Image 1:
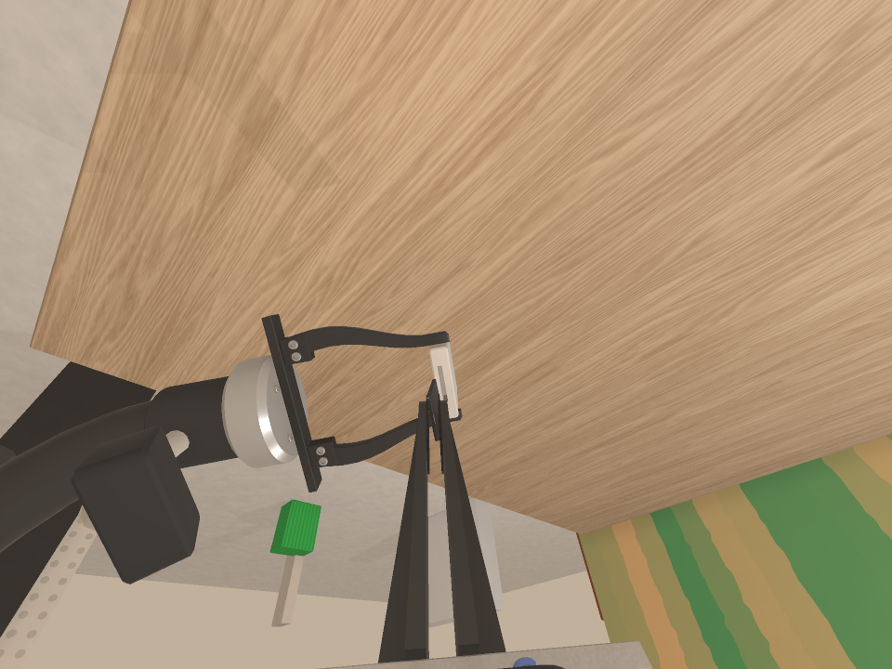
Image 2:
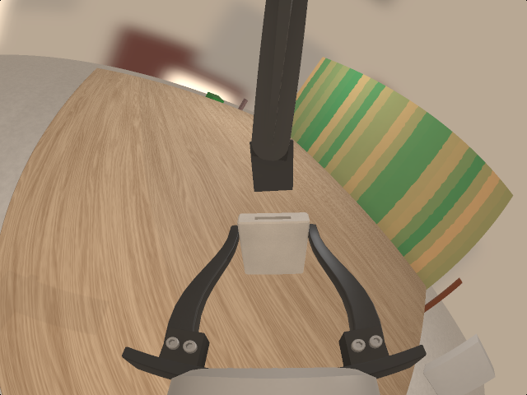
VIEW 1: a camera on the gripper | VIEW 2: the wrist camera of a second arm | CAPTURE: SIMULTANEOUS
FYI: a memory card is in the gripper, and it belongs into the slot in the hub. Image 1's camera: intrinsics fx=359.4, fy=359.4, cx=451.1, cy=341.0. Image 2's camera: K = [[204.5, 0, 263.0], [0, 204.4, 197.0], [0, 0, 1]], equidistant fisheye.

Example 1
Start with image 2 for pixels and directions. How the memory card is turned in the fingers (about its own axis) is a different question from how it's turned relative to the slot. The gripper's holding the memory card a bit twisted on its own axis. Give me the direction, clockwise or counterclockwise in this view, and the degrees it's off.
Counterclockwise, 10°
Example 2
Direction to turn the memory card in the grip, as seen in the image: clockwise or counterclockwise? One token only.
clockwise
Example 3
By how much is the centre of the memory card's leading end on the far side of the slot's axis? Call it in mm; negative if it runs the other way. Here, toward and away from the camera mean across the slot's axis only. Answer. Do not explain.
-2.4
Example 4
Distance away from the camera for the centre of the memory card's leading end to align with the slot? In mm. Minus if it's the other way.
2.4
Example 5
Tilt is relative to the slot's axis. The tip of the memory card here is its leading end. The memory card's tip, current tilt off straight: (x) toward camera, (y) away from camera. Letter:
y
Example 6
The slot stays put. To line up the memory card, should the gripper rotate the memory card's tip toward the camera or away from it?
Rotate the tip 3° toward the camera.
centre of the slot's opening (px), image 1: [442, 383]
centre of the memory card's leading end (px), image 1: [438, 397]
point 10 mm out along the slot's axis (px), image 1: [442, 389]
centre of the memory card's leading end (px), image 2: [273, 190]
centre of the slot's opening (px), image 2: [272, 217]
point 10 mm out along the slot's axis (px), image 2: [272, 205]
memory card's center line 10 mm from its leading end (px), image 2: [272, 175]
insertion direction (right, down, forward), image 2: [0.04, 0.86, 0.50]
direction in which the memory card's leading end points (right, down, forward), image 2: [0.06, 0.84, 0.55]
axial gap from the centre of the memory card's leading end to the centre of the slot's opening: 22.9 mm
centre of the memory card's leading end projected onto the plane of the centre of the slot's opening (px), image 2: [273, 220]
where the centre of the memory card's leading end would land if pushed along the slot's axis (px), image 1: [439, 385]
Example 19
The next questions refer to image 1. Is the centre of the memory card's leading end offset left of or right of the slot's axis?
left
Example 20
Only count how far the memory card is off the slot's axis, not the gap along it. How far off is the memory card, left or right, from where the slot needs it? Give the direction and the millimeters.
2.2 mm left
